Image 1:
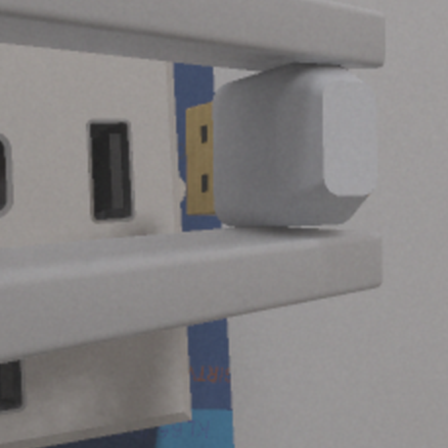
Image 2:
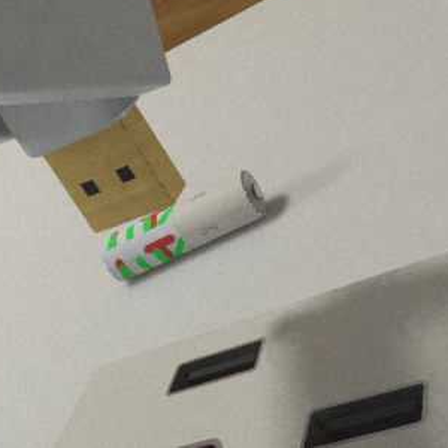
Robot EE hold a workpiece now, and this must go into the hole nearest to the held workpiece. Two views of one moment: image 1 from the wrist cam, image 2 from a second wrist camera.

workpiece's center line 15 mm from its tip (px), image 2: [72, 105]
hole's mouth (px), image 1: [111, 170]
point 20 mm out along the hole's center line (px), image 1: [164, 156]
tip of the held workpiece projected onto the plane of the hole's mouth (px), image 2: [229, 338]
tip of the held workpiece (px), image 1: [204, 161]
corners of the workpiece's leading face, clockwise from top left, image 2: [109, 213], [187, 184], [175, 205], [94, 235]
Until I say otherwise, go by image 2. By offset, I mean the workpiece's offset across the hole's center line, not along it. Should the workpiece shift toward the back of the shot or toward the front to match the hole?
Toward the front
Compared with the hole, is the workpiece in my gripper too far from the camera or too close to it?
It's too far from the camera.
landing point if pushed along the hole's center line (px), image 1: [147, 174]
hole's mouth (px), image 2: [215, 367]
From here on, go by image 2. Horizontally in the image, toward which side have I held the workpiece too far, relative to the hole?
The right.
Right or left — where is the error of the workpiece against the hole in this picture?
Right
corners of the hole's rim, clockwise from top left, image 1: [89, 122], [127, 122], [132, 217], [94, 220]
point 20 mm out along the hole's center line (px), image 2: [122, 235]
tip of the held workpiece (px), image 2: [140, 209]
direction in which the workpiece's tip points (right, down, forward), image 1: [-0.58, 0.08, 0.81]
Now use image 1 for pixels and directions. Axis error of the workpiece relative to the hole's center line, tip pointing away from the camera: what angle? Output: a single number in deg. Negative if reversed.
0.0
